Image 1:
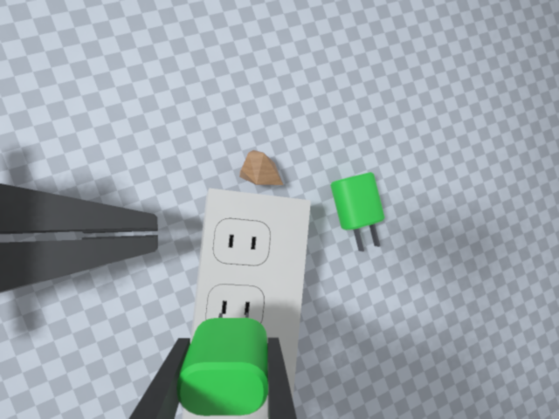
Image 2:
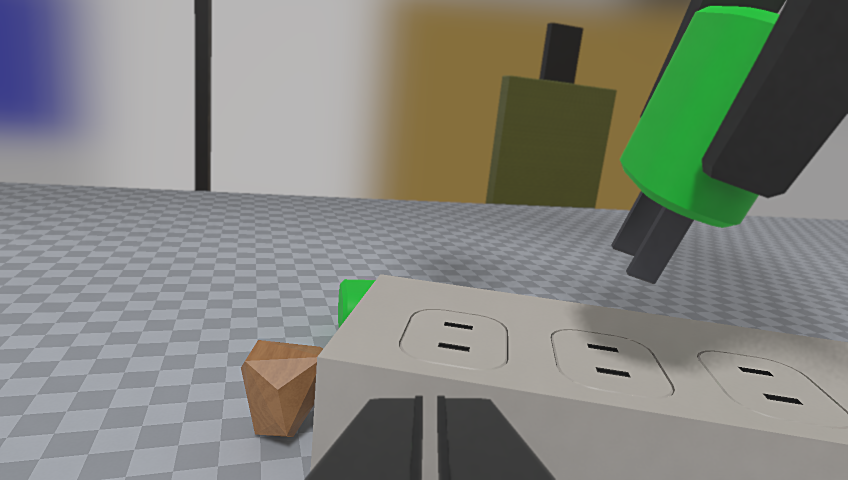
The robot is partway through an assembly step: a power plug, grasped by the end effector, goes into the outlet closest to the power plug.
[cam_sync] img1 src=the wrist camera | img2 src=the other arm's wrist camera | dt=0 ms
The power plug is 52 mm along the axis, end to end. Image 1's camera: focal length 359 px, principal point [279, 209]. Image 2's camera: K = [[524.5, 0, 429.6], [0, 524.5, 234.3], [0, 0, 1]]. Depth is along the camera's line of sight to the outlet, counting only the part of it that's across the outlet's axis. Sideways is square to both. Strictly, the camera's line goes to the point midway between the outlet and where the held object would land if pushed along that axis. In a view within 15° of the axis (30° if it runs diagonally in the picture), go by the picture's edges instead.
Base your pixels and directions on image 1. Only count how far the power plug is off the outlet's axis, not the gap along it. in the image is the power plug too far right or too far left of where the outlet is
too far left

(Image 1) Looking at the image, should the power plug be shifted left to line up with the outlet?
No

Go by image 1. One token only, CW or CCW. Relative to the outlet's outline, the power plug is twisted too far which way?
CCW

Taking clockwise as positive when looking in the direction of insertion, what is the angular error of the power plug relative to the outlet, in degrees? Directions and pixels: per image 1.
-6°

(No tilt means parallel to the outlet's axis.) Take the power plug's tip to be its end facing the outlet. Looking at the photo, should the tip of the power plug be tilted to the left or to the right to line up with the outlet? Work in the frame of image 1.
To the left.

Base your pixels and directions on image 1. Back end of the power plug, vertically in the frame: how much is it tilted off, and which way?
13°, down
